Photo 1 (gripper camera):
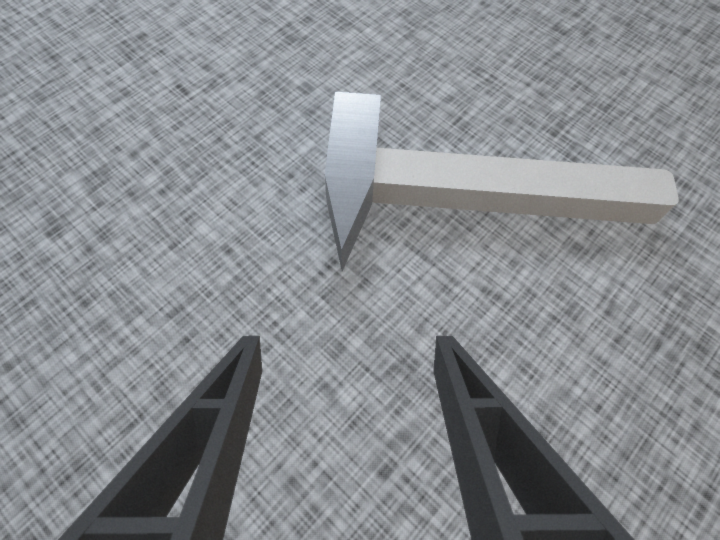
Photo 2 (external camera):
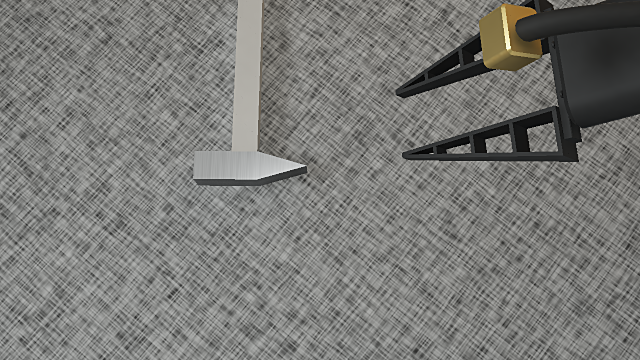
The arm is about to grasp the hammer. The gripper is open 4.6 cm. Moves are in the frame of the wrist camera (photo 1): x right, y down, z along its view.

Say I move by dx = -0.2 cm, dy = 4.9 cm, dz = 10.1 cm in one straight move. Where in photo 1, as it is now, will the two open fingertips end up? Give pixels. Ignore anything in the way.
(297, 425) and (398, 425)

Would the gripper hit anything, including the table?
Yes

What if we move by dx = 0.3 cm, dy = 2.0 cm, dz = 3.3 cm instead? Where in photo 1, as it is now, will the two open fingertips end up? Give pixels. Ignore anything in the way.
(289, 400) and (429, 399)

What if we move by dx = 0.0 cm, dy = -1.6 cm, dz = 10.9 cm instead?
(304, 282) and (401, 282)

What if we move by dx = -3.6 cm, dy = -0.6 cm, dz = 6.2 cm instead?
(199, 312) and (319, 312)
